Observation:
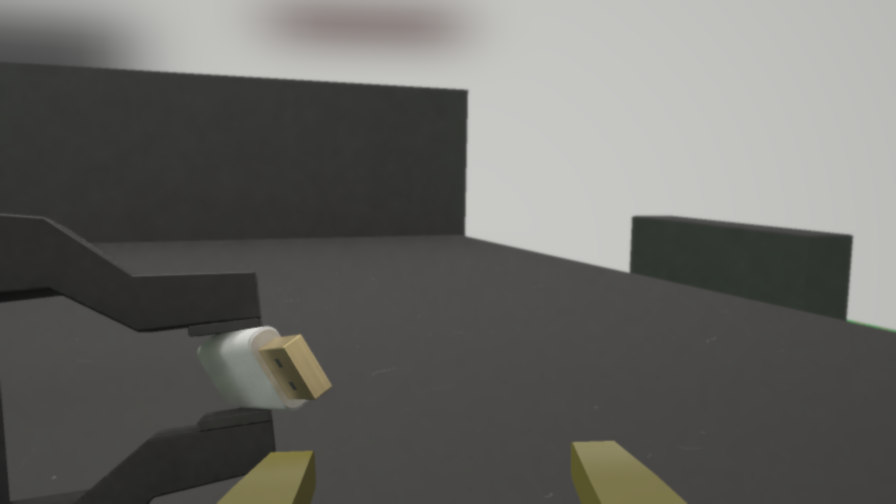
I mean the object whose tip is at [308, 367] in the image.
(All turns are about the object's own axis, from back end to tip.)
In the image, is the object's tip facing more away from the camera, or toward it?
toward

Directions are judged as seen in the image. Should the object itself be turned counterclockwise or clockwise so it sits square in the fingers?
clockwise

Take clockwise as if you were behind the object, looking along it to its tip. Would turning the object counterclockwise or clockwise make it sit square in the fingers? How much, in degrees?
counterclockwise, 26 degrees

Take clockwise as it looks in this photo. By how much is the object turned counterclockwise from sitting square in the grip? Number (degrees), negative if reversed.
26
